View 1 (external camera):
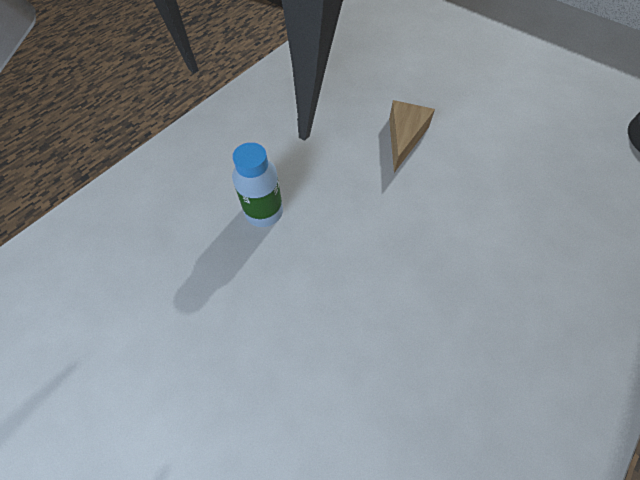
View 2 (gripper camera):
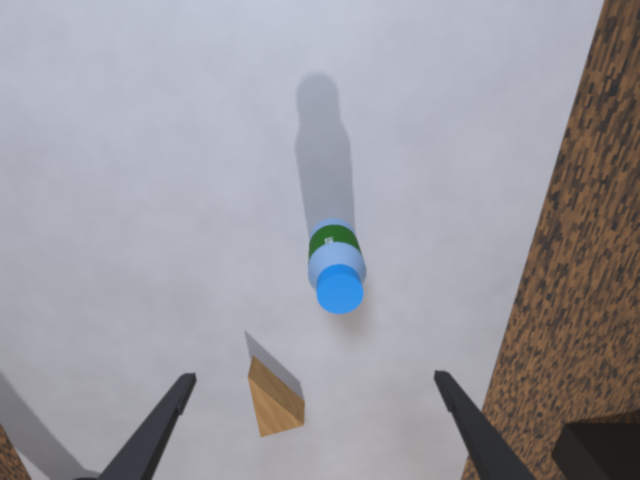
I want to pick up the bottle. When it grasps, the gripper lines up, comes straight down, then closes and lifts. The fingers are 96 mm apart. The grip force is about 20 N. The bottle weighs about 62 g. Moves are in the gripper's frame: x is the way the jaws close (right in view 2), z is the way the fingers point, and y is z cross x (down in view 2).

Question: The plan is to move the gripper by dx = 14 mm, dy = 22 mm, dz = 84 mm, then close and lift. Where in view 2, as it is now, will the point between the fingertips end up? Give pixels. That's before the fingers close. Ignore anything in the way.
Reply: (336, 302)

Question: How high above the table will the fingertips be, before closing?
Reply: 62 mm

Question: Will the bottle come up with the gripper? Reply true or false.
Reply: false

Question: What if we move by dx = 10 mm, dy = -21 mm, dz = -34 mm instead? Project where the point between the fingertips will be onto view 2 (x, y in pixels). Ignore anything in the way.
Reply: (352, 415)
